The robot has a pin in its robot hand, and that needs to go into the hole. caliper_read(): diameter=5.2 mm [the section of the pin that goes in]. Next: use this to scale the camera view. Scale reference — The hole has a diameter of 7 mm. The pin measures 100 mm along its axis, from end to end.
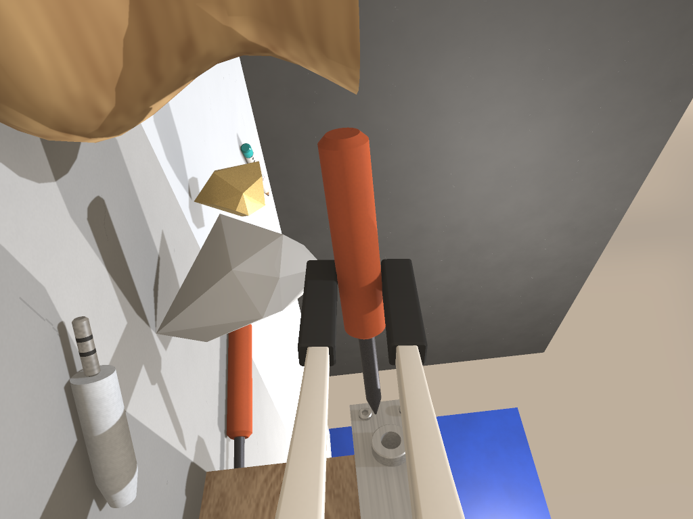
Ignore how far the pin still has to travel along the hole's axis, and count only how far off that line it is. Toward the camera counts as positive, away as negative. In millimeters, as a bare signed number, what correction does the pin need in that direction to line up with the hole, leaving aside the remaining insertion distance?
6.1
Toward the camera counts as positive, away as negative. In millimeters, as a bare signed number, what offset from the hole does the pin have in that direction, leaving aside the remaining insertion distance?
-6.1
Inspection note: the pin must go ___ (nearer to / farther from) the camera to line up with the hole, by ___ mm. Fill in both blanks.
Nearer to, 6.1 mm
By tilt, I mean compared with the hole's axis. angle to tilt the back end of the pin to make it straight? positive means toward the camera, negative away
+3°
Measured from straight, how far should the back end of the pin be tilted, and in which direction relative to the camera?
3°, toward the camera
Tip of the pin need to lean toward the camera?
No
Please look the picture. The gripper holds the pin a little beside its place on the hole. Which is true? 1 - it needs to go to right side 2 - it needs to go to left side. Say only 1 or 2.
1
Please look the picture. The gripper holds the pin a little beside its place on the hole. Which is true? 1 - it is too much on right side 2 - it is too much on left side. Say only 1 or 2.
2
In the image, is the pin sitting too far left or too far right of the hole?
Left
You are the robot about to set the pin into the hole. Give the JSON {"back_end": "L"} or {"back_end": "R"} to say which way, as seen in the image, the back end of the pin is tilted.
{"back_end": "L"}
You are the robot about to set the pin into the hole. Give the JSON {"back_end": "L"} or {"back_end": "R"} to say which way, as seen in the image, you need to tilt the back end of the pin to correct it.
{"back_end": "R"}
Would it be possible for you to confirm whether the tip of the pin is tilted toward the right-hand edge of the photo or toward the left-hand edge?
It is tilted toward the right-hand edge.
